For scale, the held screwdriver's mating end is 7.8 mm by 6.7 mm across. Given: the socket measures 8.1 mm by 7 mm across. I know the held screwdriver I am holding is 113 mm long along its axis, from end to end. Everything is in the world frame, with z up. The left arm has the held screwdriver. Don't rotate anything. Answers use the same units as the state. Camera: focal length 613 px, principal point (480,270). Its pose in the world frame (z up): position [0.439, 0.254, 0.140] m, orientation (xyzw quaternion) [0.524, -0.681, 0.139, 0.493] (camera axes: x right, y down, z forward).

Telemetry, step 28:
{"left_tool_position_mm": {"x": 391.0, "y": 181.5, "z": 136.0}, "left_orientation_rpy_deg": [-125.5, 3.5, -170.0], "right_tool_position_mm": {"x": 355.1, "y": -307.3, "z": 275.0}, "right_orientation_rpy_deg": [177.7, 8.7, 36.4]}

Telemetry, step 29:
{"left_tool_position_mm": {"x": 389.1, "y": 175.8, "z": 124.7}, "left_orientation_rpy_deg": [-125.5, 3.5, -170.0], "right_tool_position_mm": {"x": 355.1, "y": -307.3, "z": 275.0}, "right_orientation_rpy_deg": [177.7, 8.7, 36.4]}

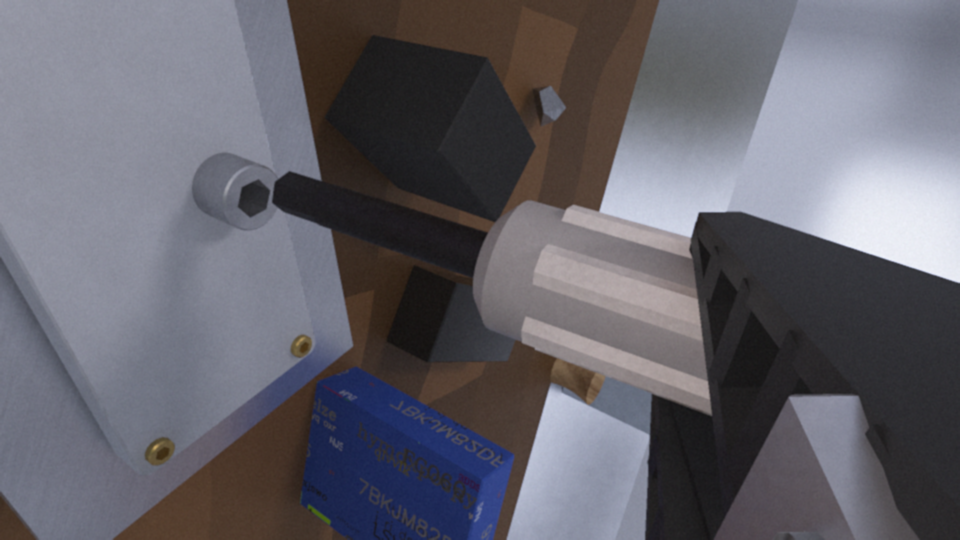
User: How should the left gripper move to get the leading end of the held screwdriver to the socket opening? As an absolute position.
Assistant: {"x": 383.3, "y": 174.1, "z": 112.4}

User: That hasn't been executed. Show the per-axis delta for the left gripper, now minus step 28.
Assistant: {"x": -1.9, "y": -5.7, "z": -11.3}
